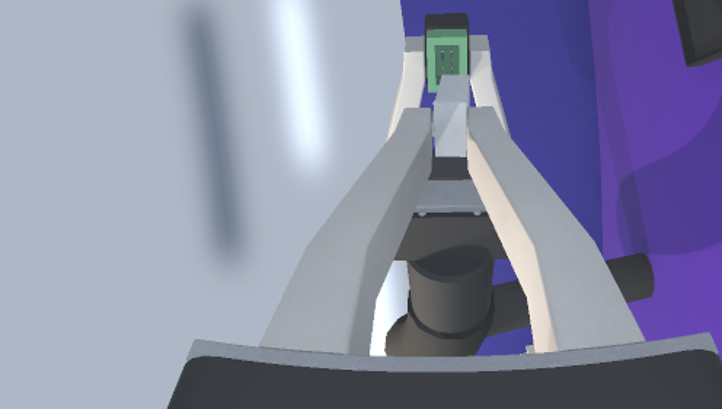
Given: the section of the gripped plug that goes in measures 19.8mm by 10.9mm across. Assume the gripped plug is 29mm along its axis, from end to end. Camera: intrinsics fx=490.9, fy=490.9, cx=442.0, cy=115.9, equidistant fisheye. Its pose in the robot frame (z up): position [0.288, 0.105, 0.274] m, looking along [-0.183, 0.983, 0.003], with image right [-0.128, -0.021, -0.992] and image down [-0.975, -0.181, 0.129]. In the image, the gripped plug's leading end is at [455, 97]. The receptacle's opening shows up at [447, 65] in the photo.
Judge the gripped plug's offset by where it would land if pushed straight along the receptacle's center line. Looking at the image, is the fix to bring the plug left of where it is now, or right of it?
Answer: The fix is to bring it left.
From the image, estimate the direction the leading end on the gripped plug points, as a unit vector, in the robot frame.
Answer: [0.24, 0.96, -0.14]
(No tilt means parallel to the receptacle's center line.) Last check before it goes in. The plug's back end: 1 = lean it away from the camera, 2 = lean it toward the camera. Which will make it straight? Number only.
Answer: 1
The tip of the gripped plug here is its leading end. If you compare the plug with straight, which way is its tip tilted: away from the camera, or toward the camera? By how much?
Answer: Away from the camera, 2 degrees
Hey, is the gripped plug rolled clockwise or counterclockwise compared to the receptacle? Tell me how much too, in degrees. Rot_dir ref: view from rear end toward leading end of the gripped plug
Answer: 0 degrees
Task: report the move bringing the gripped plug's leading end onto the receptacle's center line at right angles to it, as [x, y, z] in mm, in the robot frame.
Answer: [0.0, 0.2, 3.3]
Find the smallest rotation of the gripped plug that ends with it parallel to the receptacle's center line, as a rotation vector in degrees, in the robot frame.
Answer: [4, -1, -3]
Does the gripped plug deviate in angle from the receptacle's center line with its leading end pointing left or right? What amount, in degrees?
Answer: 5 degrees right
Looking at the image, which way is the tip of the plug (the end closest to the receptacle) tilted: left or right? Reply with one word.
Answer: right
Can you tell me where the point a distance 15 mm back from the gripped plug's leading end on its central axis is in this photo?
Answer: [453, 113]
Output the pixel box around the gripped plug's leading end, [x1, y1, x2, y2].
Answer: [441, 74, 469, 119]
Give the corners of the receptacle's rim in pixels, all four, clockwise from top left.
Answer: [434, 45], [459, 44], [459, 84], [435, 85]
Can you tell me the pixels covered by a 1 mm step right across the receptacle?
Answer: 2.1
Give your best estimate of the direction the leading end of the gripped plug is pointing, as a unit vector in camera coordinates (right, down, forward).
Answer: [0.09, -0.43, 0.90]
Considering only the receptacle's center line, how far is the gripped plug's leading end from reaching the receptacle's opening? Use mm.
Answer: 36.8 mm
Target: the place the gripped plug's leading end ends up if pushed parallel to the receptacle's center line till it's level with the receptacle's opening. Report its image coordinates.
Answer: [454, 64]
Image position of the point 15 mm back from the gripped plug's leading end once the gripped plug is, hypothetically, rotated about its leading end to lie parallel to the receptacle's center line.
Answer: [456, 114]
